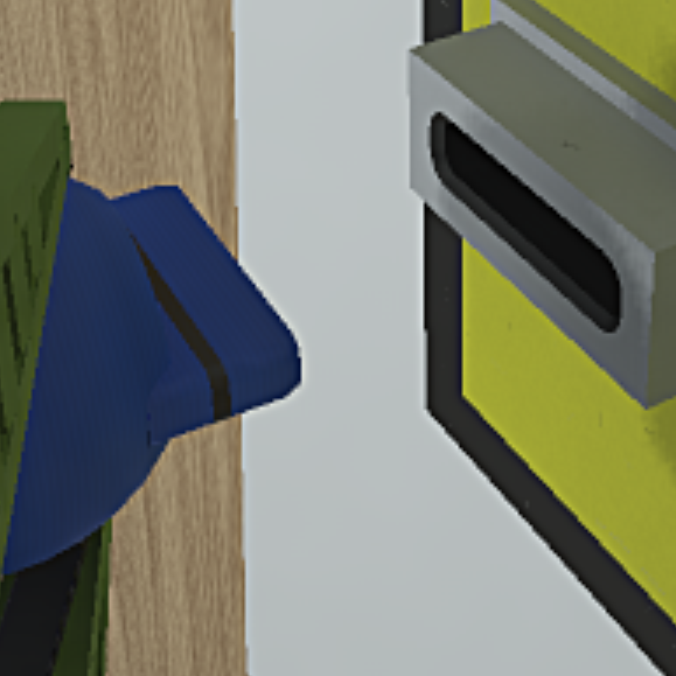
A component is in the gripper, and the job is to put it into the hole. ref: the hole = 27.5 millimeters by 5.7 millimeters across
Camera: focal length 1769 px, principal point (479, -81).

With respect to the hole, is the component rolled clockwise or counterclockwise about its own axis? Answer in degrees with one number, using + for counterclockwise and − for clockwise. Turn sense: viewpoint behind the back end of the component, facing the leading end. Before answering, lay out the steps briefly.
Across its leading end, its midline runs from (231, 254) to (234, 303)
Matched to the hole, that would run from (232, 255) to (234, 303)
So it's rolled about 1° counterclockwise
Final answer: 1

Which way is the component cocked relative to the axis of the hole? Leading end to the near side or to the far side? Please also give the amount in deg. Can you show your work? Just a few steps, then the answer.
If it were straight, the component would be seen about 72° from end-on
It's seen about 73° from end-on
Its back end leans 73 - 72 = 1° to the far side, so its leading end points to the near side
Final answer: Near side, 1 degree

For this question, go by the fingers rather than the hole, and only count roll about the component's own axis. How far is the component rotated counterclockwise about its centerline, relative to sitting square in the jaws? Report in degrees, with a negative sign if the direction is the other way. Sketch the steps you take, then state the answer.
Across its leading end, its midline runs from (231, 254) to (234, 303)
Square in the fingers, that would run from (231, 254) to (234, 303)
So it's rolled about 0°
Final answer: 0

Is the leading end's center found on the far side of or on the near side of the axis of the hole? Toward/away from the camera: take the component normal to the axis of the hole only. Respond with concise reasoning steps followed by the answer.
Leading end at (233, 279), hole at (518, 216)
Gap along the axis ≈ 24.7 mm
Pushed straight in, it lands at (491, 187)
Its miss has a component of 15.5 px to the far side
Scale that way ≈ 5.29 px/mm
Offset = 15.5 / 5.29 = 2.9 mm
Final answer: Far side
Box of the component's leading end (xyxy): [174, 185, 301, 384]
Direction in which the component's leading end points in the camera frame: [0.86, -0.20, 0.46]
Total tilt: 2 degrees
